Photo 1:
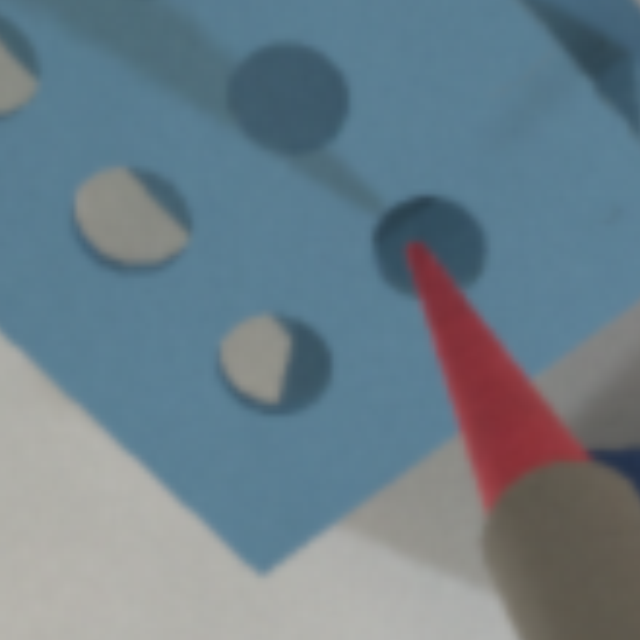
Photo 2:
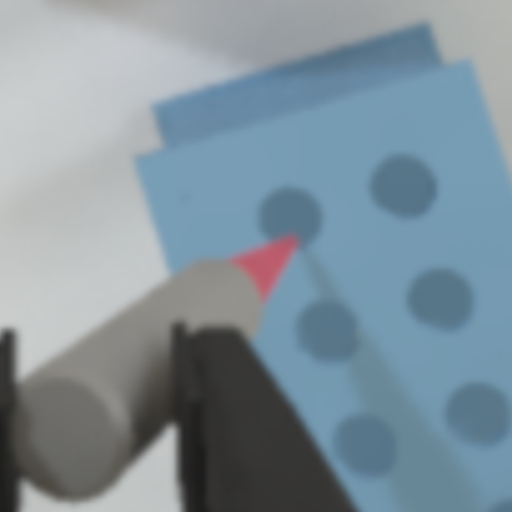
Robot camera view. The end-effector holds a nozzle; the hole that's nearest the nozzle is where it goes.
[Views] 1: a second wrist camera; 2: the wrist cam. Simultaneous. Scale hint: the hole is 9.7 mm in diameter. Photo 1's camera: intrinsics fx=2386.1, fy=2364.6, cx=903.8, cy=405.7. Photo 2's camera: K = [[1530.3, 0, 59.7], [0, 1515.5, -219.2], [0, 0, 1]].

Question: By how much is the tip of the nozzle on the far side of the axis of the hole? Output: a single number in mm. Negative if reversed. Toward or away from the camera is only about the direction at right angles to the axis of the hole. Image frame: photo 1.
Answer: -1.6
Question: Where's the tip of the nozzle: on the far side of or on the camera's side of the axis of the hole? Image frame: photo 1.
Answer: Camera's side
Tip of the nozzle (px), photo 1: [416, 251]
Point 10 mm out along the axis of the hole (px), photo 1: [425, 295]
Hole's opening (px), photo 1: [429, 249]
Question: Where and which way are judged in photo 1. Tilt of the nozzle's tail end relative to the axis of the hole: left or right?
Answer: Right
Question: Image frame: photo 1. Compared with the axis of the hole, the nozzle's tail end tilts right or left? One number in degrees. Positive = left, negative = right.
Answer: -13
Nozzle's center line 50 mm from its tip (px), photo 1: [564, 534]
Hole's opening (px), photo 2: [290, 220]
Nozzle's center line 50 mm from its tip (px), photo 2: [215, 307]
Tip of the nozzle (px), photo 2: [292, 241]
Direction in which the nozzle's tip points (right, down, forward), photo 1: [-0.36, -0.43, 0.83]
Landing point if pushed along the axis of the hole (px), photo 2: [291, 233]
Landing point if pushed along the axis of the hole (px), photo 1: [418, 230]
